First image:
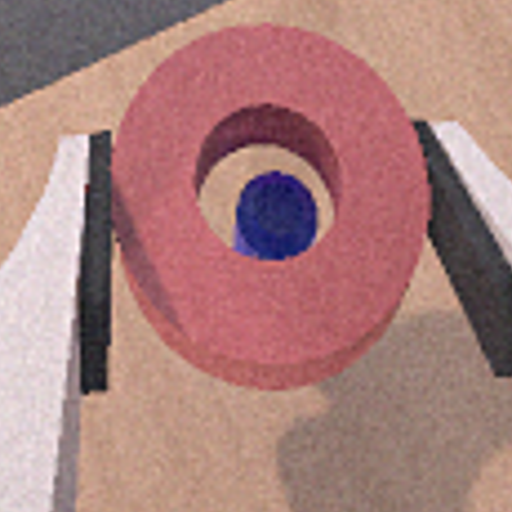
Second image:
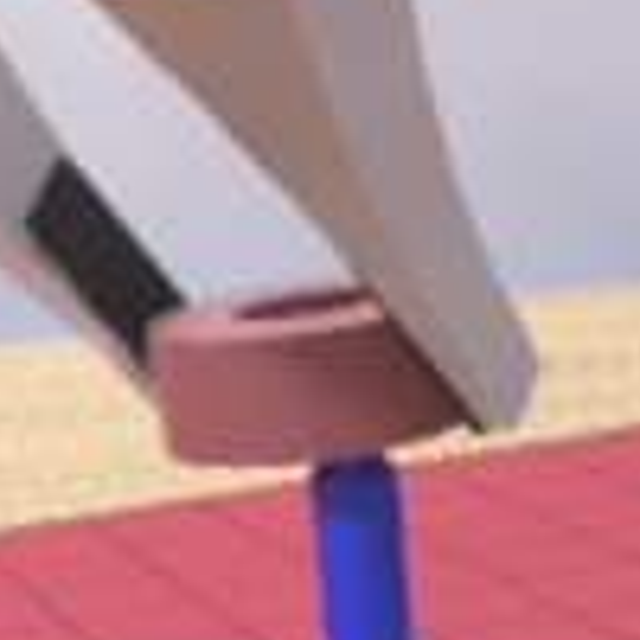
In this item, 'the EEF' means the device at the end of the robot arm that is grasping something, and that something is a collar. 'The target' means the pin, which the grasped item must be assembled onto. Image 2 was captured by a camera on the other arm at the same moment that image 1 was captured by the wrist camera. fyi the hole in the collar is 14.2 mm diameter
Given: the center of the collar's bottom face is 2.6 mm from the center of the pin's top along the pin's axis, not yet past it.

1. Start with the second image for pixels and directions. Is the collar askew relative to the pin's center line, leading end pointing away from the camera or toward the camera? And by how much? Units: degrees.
Away, 1°
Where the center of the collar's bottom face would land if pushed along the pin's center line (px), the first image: (263, 225)
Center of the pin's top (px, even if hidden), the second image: (351, 451)
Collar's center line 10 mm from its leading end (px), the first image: (267, 185)
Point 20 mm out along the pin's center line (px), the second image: (333, 242)
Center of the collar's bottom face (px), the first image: (265, 216)
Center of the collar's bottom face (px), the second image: (324, 427)
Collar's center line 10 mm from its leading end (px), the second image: (309, 324)
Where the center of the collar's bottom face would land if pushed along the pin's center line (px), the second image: (326, 454)
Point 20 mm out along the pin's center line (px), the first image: (291, 133)
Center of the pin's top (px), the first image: (278, 208)
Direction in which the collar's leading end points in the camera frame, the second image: [0.16, 0.95, 0.26]
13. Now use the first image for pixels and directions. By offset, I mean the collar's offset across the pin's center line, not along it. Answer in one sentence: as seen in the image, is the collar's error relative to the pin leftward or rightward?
Its error is leftward.
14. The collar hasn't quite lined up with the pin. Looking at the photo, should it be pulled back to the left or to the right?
It should be pulled back to the right.
